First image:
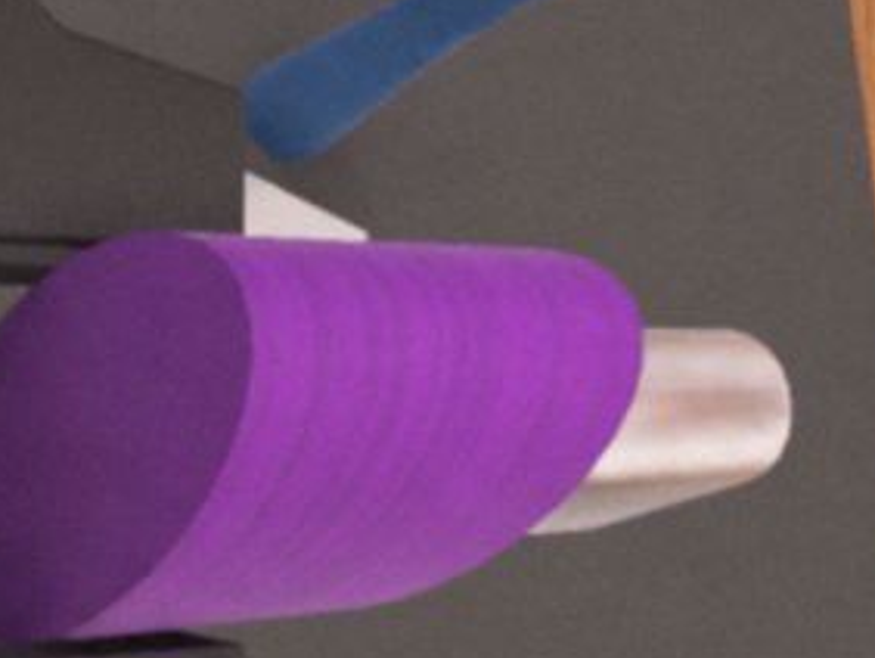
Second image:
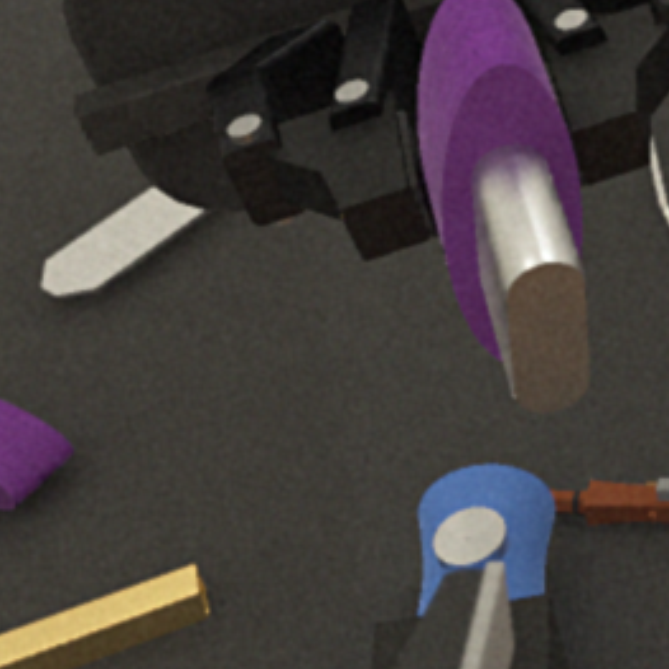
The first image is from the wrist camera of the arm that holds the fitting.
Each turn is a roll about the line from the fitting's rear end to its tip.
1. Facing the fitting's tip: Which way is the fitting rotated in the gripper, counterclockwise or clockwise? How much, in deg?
12 deg clockwise
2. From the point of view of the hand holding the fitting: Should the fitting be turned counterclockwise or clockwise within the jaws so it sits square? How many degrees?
12 deg clockwise
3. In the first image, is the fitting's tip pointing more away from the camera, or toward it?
away
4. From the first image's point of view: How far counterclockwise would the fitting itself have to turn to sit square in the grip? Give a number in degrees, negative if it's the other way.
-12
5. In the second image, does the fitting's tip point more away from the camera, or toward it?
toward
